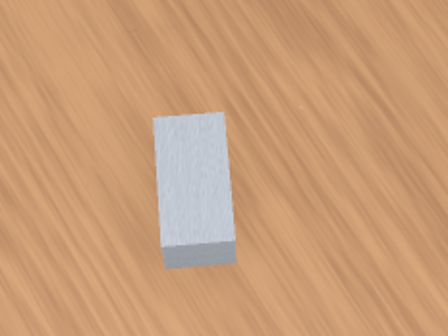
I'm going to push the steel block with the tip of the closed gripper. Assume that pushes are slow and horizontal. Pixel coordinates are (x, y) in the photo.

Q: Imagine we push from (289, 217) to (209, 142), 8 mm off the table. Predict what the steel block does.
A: It slides, and turns counterclockwise by about 25° (seen from above).
